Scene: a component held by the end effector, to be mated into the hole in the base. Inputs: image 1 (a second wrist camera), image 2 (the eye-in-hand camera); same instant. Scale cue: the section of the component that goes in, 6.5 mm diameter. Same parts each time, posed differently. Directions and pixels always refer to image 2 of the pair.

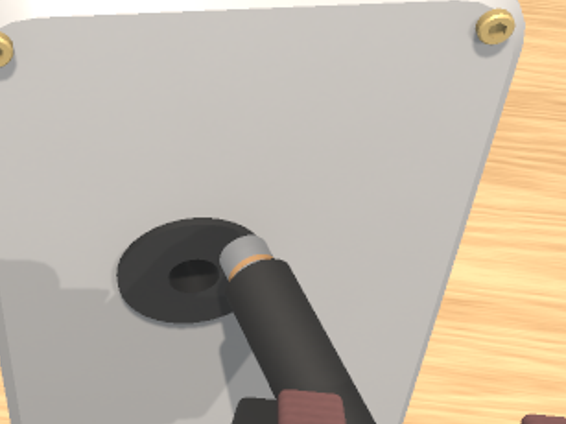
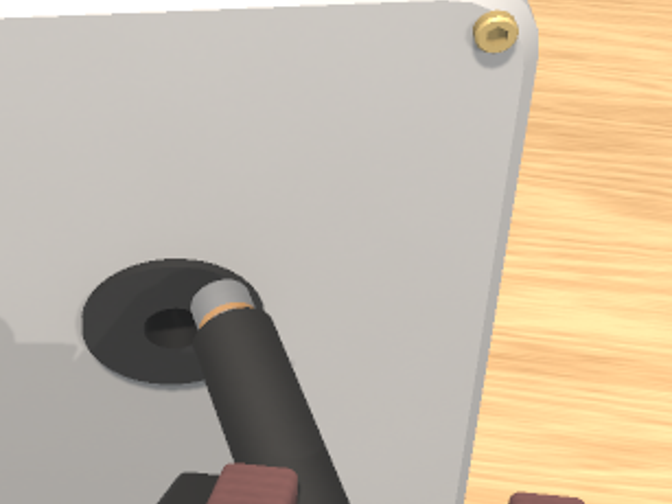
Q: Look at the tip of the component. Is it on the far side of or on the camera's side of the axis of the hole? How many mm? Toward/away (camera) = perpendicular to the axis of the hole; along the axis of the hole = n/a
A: 10.1 mm to the camera's side
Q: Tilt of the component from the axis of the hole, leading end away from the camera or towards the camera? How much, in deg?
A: 1° towards
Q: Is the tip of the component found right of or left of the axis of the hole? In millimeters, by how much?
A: 5.1 mm right
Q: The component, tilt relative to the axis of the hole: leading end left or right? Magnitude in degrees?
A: 14° left
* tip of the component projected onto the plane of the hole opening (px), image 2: [217, 267]

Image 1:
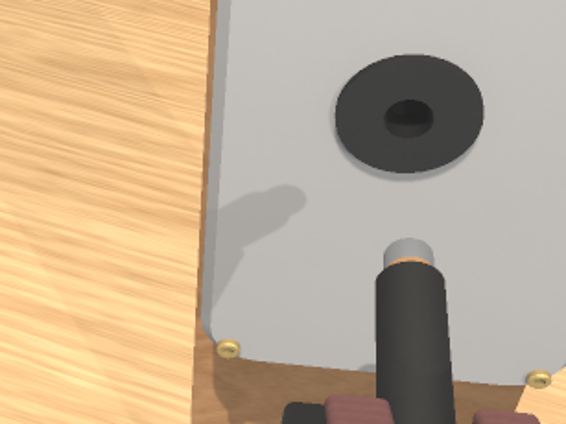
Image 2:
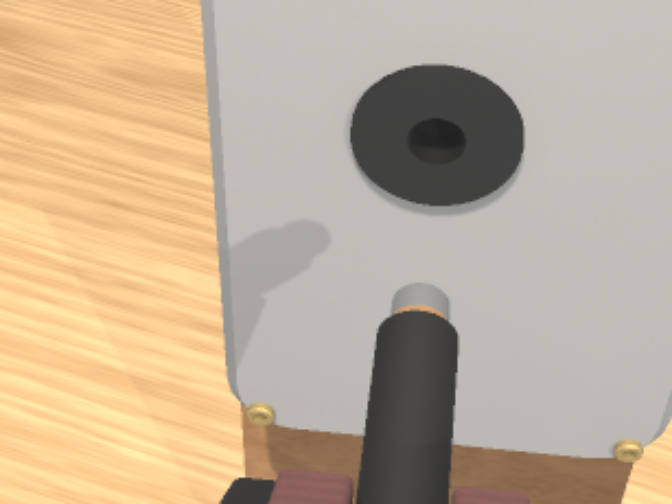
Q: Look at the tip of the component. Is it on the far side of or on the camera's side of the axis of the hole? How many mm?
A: 4.6 mm to the far side
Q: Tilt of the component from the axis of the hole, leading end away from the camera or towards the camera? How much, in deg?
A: 0°
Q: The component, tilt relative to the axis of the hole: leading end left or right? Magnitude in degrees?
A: 0°
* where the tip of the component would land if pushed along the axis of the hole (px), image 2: [433, 170]

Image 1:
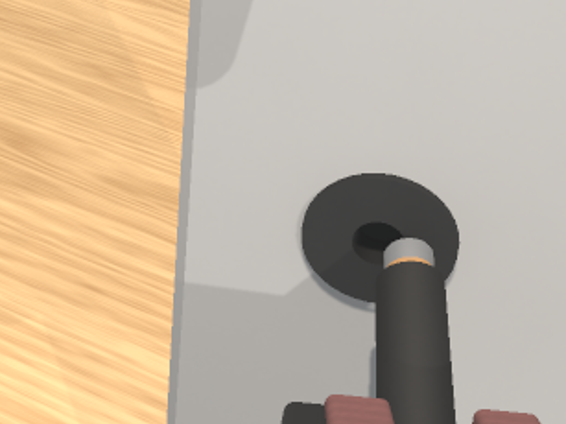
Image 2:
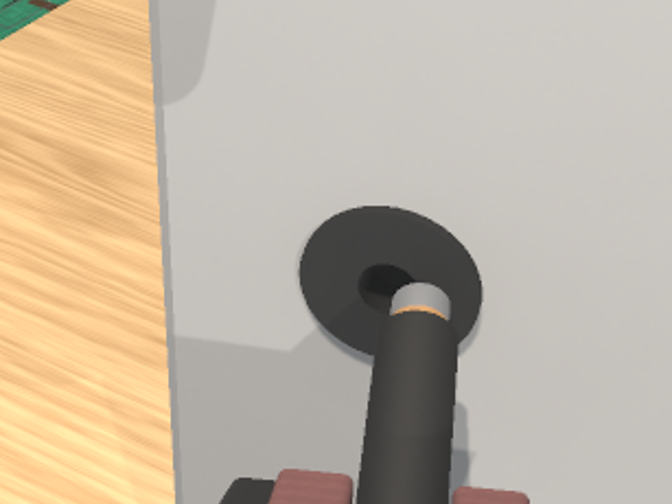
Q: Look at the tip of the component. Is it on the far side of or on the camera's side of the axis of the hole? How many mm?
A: 1.3 mm to the camera's side
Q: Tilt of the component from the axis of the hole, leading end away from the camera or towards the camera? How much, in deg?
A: 6° towards
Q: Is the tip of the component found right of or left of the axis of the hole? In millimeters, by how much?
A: 3.9 mm right
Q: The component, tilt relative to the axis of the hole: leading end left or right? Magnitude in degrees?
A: 10° left
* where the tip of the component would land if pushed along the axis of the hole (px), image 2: [424, 293]

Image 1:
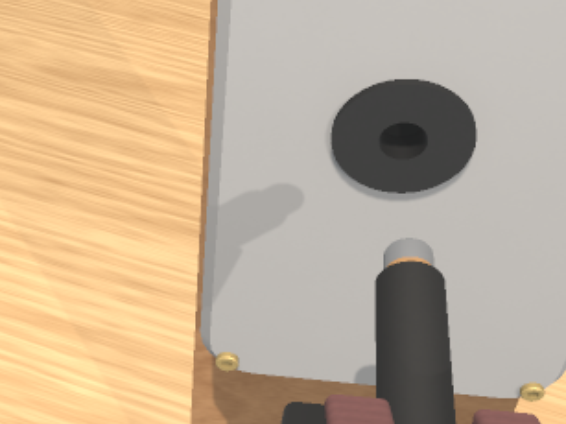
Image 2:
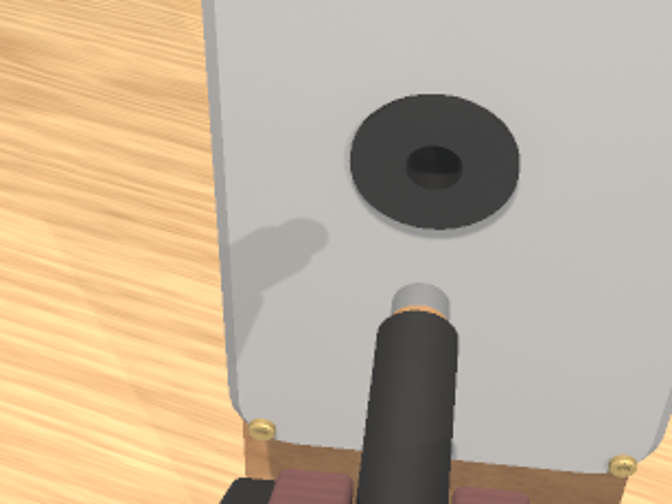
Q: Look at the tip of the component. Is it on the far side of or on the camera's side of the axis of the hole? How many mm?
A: 0.0 mm
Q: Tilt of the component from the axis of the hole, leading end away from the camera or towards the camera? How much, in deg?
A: 0°
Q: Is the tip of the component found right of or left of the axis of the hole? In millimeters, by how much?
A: 0.0 mm
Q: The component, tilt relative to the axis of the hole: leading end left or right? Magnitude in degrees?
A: 0°
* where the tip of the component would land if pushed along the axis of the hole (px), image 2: [434, 168]
